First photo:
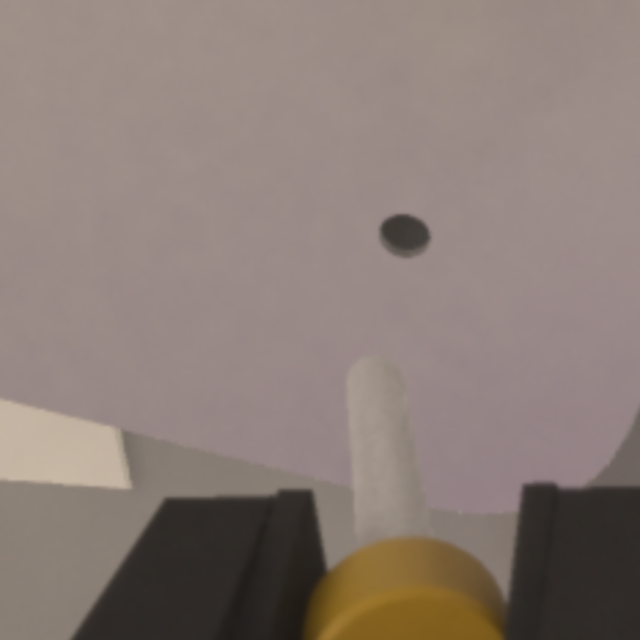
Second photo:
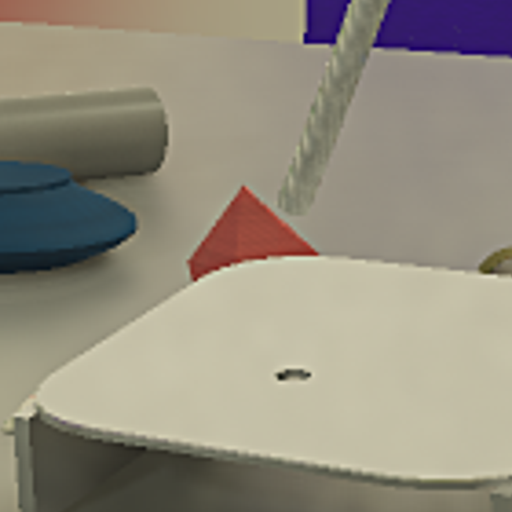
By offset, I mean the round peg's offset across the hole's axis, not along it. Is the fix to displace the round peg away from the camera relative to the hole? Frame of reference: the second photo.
Yes
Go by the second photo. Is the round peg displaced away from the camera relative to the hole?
No
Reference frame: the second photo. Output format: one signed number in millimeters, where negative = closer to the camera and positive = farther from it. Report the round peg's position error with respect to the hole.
-0.8
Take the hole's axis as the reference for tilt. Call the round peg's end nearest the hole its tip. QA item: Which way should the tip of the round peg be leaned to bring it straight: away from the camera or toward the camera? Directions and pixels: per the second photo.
The tip should be leaned 14° toward the camera.
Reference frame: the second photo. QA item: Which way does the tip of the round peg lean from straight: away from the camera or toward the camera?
The tip leans 14° away from the camera.
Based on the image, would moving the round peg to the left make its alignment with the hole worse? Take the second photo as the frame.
No
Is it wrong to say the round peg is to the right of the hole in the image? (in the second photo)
No
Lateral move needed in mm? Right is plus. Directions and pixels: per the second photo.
-1.0 mm
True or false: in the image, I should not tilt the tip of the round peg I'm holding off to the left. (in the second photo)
True
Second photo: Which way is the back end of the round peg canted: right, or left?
It's canted right.
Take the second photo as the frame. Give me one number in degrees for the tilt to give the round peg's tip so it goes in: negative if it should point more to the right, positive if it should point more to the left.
-19°
